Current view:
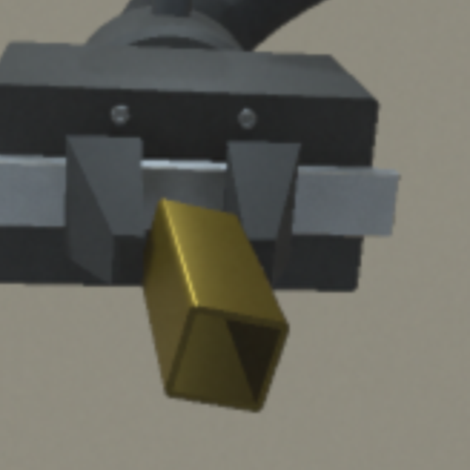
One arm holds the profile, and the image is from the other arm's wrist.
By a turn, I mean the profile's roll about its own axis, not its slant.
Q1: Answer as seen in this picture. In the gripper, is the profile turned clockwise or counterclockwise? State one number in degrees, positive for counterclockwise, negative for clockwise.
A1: -12
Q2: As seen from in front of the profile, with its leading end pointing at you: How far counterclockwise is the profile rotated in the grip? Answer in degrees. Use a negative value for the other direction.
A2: -12
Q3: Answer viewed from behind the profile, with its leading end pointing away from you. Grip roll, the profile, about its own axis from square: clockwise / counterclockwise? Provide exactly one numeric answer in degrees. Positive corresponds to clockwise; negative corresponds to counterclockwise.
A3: -12
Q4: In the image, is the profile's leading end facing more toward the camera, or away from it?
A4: Toward
